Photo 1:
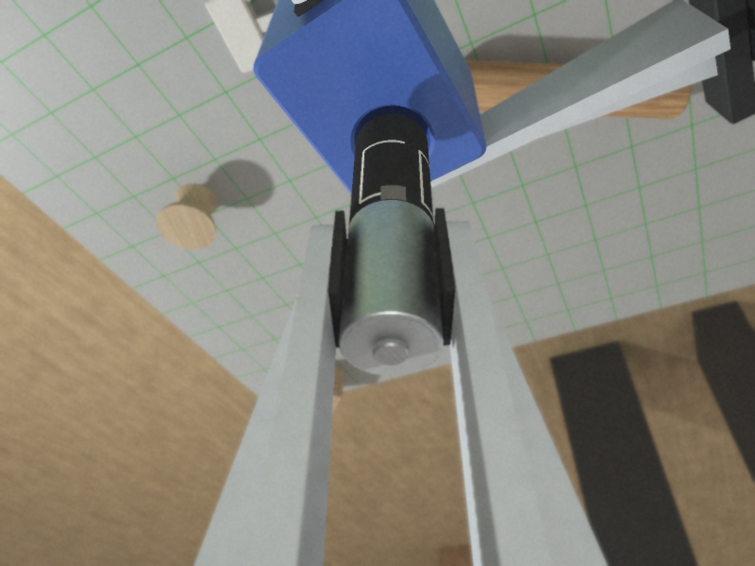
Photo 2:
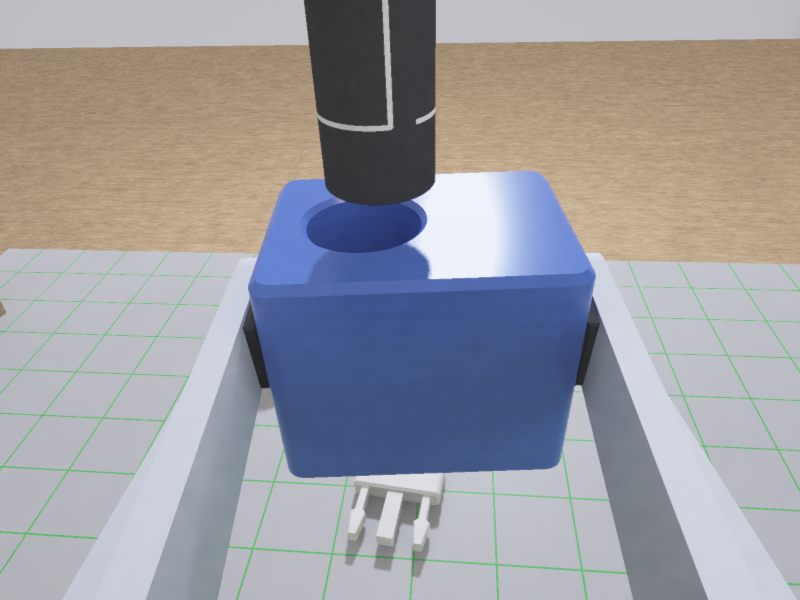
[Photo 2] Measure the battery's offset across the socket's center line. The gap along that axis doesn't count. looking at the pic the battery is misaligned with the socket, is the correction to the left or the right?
to the left

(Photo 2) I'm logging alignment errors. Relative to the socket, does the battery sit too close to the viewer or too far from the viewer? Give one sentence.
It sits too close to the viewer.

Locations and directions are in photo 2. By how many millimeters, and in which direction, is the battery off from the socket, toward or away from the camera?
1.6 mm toward the camera

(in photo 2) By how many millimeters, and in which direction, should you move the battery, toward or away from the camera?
1.6 mm away from the camera
